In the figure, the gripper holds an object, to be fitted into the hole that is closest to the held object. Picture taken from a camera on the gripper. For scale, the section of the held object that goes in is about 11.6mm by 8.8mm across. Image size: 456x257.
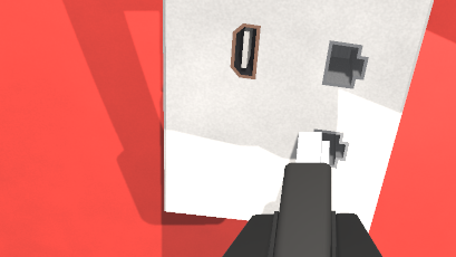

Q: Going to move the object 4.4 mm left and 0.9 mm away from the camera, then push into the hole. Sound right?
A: Not yet. That move goes the wrong way. Roll the object 9 degrees clockwise, as seen from its back end. Move the object 4.4 mm right and 0.9 mm away from the camera. Then slide it straight in.
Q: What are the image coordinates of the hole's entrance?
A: (325,149)
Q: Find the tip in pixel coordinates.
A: (310,146)
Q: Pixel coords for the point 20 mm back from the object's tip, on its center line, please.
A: (307,195)
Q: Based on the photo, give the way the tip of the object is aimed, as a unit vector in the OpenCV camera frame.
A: [-0.01, -0.50, 0.87]
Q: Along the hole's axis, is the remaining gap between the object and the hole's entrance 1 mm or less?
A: Yes
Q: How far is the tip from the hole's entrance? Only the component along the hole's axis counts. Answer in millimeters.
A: 0.2 mm
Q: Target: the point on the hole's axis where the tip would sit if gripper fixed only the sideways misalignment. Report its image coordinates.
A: (325,149)
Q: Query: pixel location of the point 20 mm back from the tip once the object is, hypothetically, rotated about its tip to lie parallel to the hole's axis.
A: (307,195)
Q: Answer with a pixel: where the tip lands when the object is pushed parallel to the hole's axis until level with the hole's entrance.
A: (310,146)
